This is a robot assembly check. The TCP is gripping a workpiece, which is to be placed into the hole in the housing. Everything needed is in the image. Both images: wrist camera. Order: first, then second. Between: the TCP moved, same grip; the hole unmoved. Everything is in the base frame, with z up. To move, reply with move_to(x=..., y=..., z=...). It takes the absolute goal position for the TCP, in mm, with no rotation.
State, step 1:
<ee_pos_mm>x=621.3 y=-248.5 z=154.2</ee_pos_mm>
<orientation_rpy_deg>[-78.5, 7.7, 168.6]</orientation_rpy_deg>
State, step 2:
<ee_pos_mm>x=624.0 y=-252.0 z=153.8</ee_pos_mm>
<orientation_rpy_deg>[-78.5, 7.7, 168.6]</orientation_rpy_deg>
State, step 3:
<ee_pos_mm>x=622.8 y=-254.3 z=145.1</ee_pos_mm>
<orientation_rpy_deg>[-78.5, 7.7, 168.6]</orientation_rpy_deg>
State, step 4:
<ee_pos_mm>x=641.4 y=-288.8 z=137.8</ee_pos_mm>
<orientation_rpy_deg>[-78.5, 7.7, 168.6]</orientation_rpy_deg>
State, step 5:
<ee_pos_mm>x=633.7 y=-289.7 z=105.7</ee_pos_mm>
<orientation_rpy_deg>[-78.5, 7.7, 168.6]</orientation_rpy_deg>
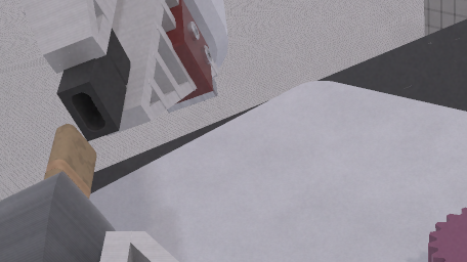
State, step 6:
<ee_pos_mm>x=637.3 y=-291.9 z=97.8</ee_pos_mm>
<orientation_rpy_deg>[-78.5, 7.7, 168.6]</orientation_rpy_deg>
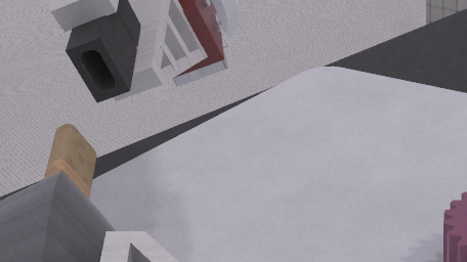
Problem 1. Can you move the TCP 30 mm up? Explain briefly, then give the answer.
Now at x=637.3 y=-291.9 z=97.8
Move by x=0.0 y=0.0 z=30.0
x: 637.3 + 0.0 = 637.3
y: -291.9 + 0.0 = -291.9
z: 97.8 + 30.0 = 127.8
Answer: move_to(x=637.3, y=-291.9, z=127.8)

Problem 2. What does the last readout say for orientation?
[-78.5, 7.7, 168.6]

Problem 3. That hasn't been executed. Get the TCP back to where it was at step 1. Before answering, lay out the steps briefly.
Now at x=637.3 y=-291.9 z=97.8
Move by x=-16.0 y=43.4 z=56.4
x: 637.3 - 16.0 = 621.3
y: -291.9 + 43.4 = -248.5
z: 97.8 + 56.4 = 154.2
Answer: move_to(x=621.3, y=-248.5, z=154.2)
